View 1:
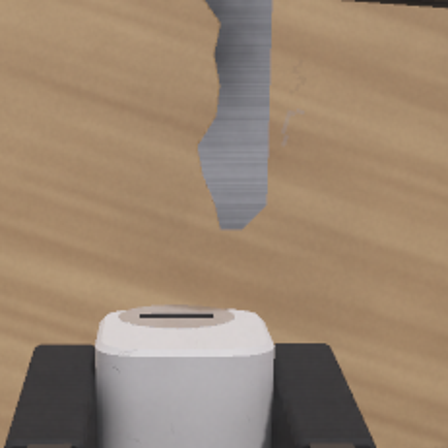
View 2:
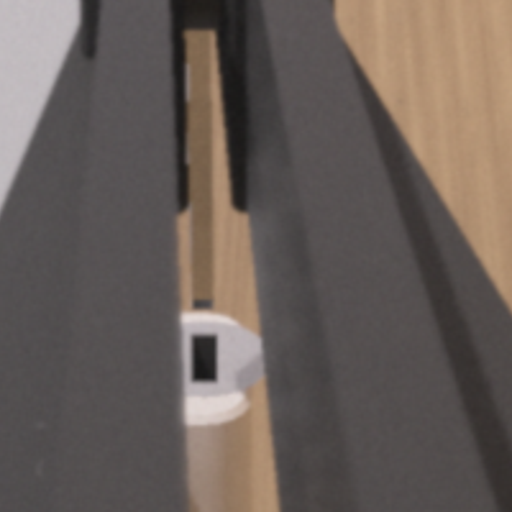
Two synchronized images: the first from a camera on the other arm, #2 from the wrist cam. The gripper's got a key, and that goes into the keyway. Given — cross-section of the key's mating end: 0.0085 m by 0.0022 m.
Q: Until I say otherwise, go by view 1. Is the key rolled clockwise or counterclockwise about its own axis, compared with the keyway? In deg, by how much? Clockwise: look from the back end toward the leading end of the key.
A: 2° counterclockwise
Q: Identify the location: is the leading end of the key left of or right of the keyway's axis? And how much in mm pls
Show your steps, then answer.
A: Leading end at [230, 228], keyway at [176, 316]
Gap along the axis ≈ 10.8 mm
Pushed straight in, it lands at [228, 316]
Its miss has a component of 52.0 px right
Scale that way ≈ 8.01 px/mm
Offset = 52.0 / 8.01 = 6.5 mm
So: 6.5 mm right
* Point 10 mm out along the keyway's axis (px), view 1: [176, 235]
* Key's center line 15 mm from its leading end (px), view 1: [232, 100]
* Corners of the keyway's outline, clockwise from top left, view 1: [139, 314], [212, 313], [214, 318], [139, 318]
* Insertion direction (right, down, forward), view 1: [0.00, 0.95, 0.32]
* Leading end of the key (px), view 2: [202, 303]
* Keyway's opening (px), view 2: [204, 357]
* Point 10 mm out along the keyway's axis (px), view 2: [202, 277]
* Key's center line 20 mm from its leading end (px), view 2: [199, 126]
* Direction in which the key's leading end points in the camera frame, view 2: [0.02, 0.95, 0.32]
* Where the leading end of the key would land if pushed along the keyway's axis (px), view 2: [203, 393]
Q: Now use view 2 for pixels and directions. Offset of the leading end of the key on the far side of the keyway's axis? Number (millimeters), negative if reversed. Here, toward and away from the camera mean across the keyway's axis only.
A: -6.5
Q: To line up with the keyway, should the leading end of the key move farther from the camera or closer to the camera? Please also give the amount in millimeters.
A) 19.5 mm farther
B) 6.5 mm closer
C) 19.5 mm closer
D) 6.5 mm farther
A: D
